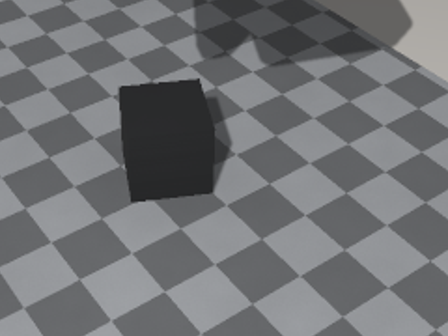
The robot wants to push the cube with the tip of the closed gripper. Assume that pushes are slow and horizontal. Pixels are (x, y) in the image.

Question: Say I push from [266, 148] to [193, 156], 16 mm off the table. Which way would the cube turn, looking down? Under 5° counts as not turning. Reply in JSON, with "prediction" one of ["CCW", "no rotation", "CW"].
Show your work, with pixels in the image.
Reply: In the image, it goes mostly left.
The center of mass is at [165, 139].
The push's line passes below the center of mass.
Pushing left, below the center of mass, turns it clockwise.
Answer: {"prediction": "CW"}
